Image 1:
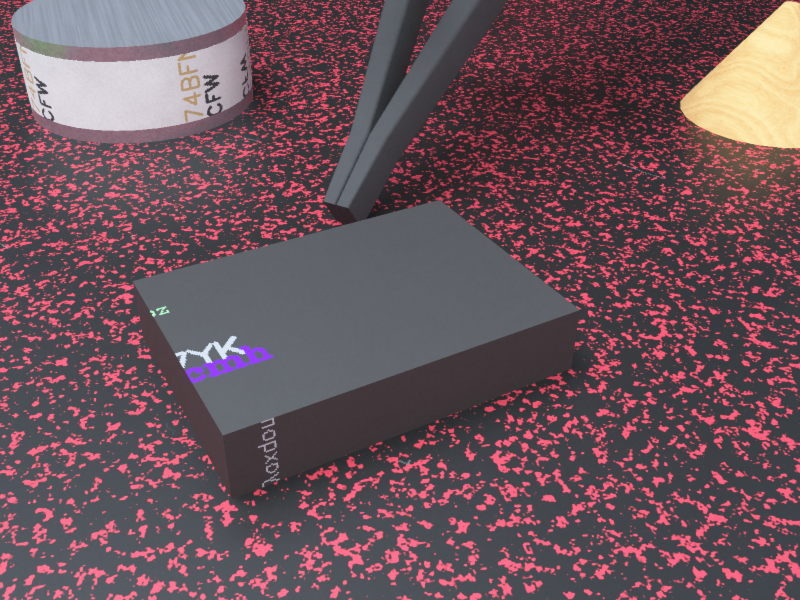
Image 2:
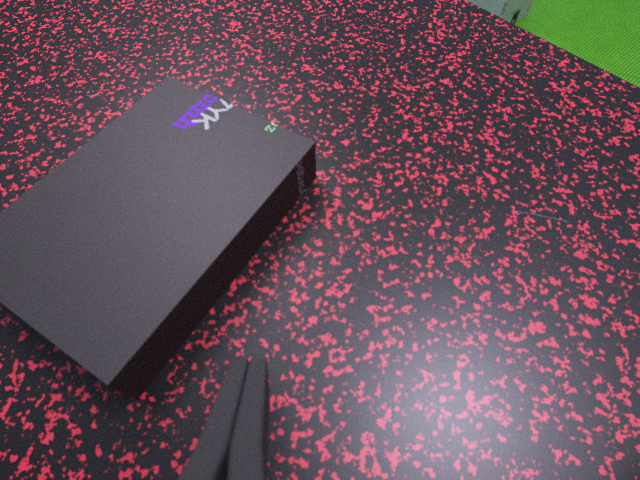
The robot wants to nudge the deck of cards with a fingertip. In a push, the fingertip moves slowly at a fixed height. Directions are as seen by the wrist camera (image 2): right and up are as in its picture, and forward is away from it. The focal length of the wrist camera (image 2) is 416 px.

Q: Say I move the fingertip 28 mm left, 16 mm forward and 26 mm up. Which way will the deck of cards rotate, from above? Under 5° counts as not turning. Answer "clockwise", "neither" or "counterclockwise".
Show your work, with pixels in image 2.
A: The push goes from (251, 380) to (163, 270).
In image 2, it goes mostly up.
The center of mass is at (155, 212). Projected to the push's height, it's at (158, 217).
The push's line passes left of the center of mass.
Pushing up, left of the center of mass, turns it clockwise.
Answer: clockwise

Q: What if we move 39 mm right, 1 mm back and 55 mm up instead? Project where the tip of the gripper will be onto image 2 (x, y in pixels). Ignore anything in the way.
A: (409, 158)

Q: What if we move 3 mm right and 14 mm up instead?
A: (263, 322)

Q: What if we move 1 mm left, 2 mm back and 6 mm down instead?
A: (244, 406)
